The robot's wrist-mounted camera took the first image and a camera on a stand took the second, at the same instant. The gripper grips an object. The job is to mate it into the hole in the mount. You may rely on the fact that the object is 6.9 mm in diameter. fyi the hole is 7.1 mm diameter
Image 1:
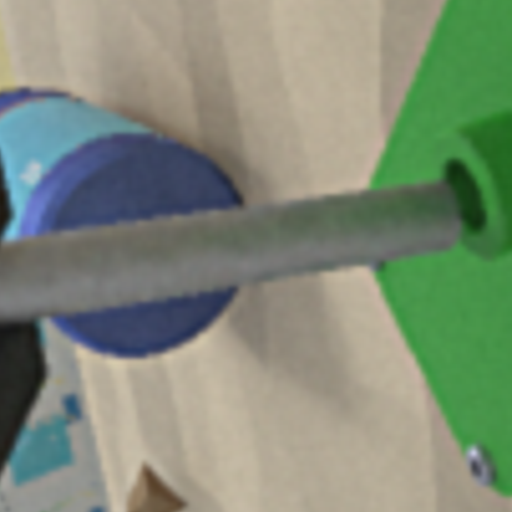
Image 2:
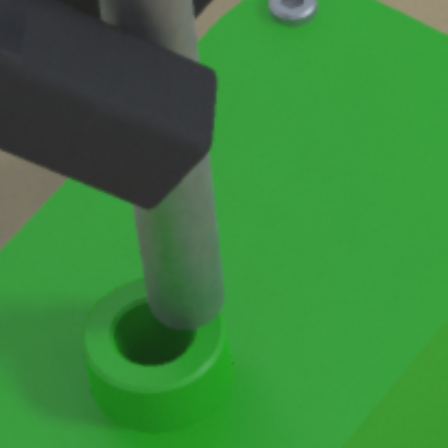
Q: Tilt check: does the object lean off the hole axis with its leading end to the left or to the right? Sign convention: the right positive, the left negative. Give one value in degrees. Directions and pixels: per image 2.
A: -1
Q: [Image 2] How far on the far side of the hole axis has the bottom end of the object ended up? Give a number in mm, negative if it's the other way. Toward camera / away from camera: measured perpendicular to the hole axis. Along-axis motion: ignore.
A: 2.7
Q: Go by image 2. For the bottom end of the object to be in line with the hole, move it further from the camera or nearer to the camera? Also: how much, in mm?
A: nearer, 2.7 mm
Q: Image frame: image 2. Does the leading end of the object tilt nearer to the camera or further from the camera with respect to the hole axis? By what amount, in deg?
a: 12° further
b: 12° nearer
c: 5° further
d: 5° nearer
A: a
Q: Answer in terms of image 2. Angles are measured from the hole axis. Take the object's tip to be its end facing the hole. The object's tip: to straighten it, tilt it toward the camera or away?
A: Toward, by 12°.
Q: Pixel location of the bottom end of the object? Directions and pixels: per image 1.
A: [443, 215]
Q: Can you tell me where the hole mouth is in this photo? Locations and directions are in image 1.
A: [464, 196]
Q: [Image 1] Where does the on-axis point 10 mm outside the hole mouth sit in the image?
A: [369, 232]
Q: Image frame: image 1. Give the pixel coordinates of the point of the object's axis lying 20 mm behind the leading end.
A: [244, 245]
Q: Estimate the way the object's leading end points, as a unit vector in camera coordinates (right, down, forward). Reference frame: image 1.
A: [0.83, -0.08, 0.55]
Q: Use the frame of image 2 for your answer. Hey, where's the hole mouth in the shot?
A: [153, 331]
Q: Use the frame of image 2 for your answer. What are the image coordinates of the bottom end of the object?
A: [186, 295]
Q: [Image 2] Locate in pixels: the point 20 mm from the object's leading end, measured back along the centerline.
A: [171, 191]
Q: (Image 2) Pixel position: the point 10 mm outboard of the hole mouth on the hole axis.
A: [140, 262]
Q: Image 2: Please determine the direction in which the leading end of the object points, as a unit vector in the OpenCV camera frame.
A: [-0.07, 0.40, 0.91]
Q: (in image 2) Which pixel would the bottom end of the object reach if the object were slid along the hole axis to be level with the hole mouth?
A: [187, 300]
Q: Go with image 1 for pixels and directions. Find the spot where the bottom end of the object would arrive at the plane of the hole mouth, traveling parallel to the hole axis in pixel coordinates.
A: [450, 212]
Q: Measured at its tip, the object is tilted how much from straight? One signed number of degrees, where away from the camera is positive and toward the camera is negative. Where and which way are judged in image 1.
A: +4°
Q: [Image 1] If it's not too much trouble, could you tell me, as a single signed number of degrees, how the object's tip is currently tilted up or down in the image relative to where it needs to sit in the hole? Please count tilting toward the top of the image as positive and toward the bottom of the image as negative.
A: -11°
